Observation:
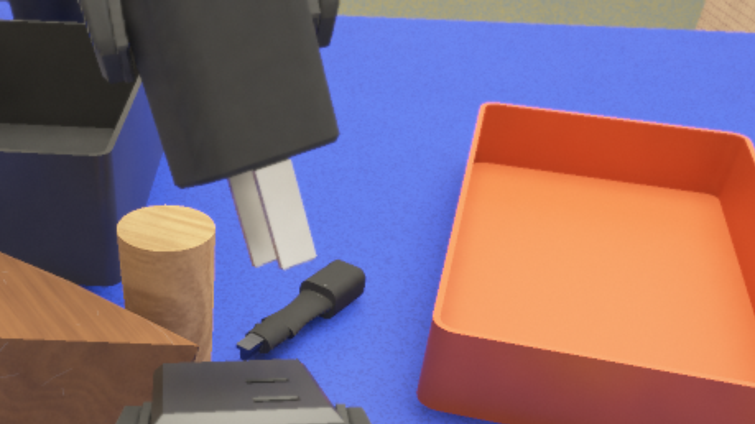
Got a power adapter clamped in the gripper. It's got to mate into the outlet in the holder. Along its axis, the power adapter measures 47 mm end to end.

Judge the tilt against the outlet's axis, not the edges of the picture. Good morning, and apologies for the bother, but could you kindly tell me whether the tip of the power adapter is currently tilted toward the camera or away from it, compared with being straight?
Away
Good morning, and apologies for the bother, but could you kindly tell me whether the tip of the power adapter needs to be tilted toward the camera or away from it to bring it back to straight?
Toward
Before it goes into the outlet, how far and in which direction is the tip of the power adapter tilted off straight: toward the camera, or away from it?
2° away from the camera
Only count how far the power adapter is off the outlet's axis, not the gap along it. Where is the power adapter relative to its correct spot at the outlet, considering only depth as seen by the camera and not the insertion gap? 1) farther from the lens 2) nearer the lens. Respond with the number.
1
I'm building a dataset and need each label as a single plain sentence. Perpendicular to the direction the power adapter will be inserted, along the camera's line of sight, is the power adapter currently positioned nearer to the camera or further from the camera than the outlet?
It is positioned further from the camera.
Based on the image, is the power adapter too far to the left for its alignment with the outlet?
No
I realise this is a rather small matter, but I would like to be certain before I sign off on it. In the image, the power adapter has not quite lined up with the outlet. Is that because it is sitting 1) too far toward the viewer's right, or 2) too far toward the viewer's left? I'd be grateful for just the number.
1
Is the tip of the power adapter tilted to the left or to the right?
The tip is tilted to the right.
